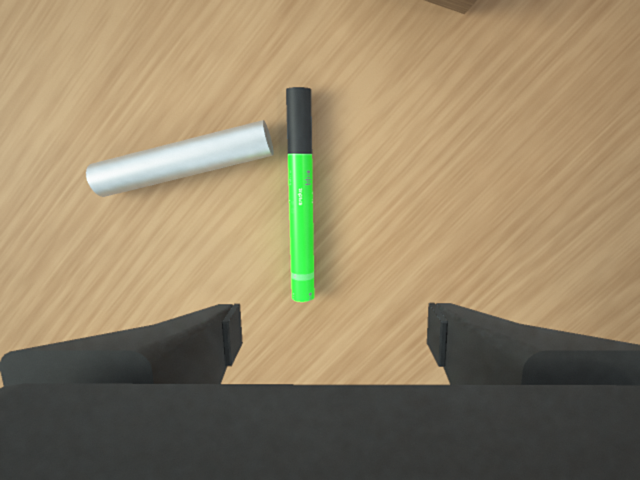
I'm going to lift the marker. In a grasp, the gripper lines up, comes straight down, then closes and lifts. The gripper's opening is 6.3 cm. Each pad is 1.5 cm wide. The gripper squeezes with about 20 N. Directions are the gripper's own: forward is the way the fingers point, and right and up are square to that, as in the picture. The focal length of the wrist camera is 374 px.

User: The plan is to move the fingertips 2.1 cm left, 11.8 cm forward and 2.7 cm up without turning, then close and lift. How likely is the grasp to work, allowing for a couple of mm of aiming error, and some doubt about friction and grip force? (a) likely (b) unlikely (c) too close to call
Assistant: b

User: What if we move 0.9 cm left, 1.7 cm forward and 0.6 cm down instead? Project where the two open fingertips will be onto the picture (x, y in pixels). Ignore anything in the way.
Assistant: (229, 318) and (390, 318)

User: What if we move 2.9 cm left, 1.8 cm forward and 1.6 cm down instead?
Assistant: (183, 340) and (339, 340)
